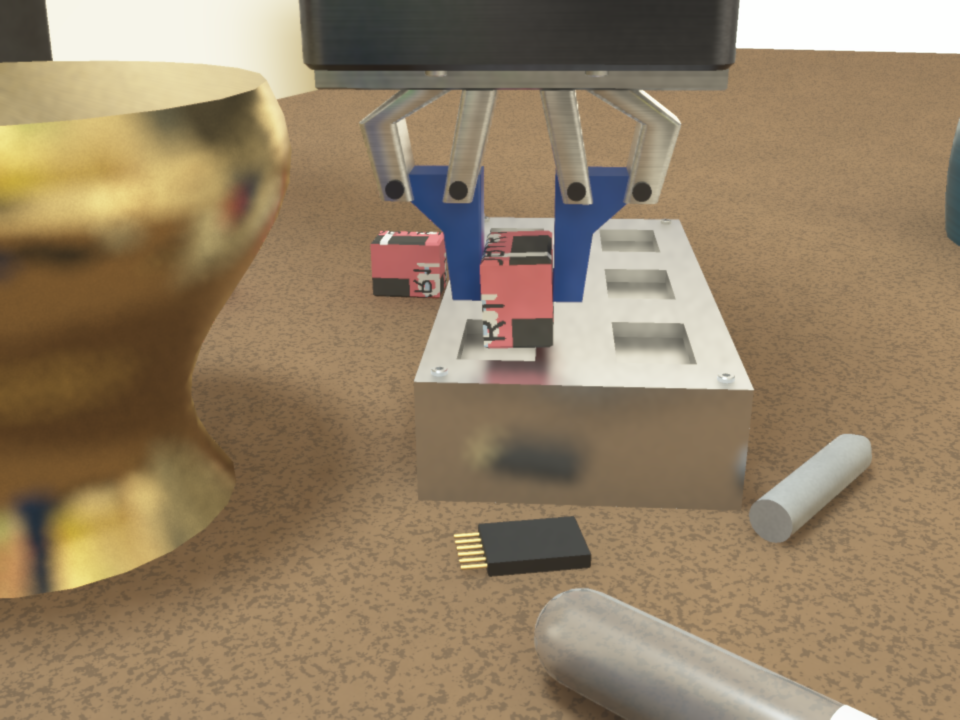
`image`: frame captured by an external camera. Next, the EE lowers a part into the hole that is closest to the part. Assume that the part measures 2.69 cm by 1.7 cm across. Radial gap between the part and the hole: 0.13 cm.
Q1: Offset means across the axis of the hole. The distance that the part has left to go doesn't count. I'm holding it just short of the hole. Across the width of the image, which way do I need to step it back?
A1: To the left.

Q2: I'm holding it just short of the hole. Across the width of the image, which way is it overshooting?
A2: To the right.

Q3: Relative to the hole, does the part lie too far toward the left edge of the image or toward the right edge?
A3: It lies too far toward the right edge.

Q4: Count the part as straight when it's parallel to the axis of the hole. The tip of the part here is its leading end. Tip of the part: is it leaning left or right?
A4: Right.

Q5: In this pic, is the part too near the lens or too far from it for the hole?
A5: Too near

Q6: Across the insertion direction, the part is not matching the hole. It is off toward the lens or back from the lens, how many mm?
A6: Toward the lens, 1.8 mm.

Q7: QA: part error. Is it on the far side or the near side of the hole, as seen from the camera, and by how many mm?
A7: Near side, 1.8 mm
